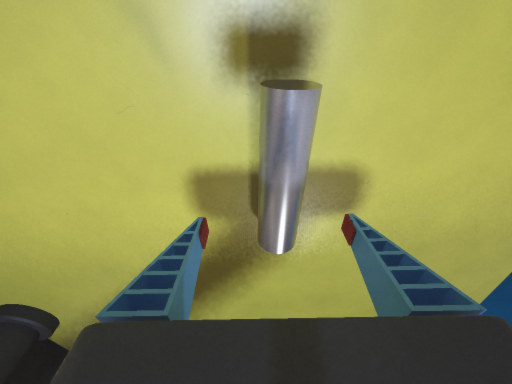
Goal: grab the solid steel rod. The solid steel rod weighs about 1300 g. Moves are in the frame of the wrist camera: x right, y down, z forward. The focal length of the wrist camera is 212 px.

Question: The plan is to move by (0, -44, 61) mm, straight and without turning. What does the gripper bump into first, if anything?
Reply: The table

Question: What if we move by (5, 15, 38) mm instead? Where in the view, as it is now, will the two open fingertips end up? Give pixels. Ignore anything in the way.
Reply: (224, 235) and (329, 233)

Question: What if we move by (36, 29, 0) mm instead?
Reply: (263, 268) and (398, 266)

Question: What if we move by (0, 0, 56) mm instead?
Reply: (221, 214) and (316, 212)

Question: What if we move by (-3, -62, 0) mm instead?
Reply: (203, 127) and (337, 123)
